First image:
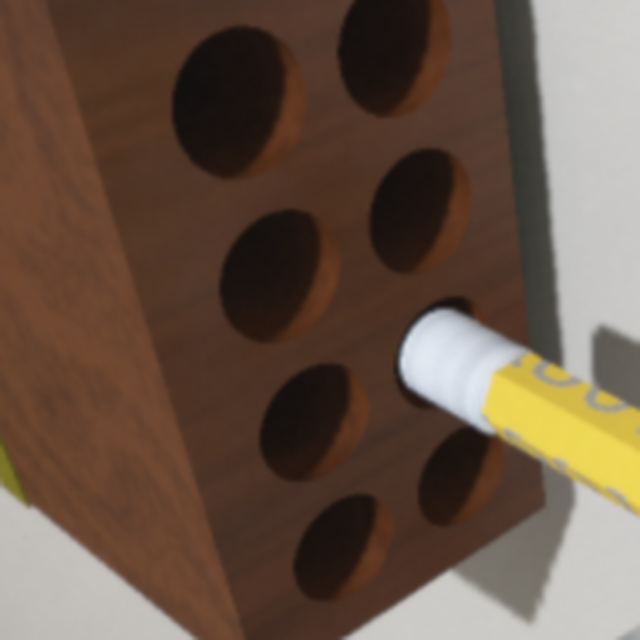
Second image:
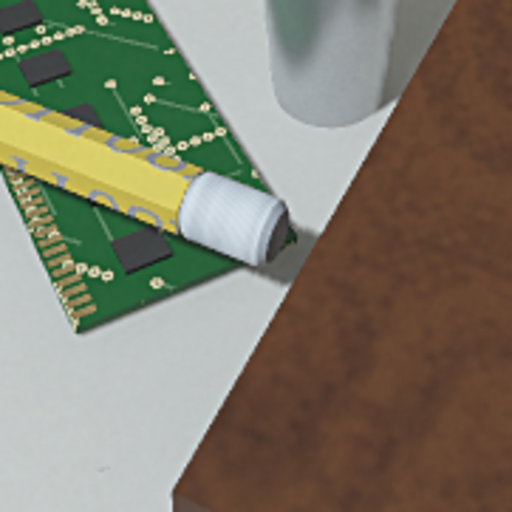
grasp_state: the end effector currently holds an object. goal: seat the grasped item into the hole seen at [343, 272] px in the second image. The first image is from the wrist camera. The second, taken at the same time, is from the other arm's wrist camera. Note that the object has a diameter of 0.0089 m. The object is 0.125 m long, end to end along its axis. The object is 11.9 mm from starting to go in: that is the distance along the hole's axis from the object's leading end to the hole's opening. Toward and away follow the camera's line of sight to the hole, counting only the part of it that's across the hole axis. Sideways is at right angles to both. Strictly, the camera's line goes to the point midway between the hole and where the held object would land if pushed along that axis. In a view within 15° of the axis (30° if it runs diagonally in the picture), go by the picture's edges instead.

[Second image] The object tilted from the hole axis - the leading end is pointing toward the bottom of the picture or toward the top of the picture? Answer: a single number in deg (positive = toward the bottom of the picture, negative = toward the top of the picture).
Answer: -0.1
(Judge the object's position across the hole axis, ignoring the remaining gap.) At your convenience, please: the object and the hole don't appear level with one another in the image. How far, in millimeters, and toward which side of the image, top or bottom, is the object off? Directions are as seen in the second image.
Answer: Toward the top, 1 mm
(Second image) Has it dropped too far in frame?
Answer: No
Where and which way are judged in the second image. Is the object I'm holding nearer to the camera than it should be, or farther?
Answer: It's farther than it should be.
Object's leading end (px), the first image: (430, 348)
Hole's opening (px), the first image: (281, 277)
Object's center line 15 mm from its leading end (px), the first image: (532, 404)
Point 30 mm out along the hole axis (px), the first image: (485, 392)
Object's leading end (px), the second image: (278, 236)
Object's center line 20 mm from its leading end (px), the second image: (142, 182)
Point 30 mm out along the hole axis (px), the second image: (124, 184)
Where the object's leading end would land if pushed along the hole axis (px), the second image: (364, 270)
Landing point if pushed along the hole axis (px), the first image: (356, 307)
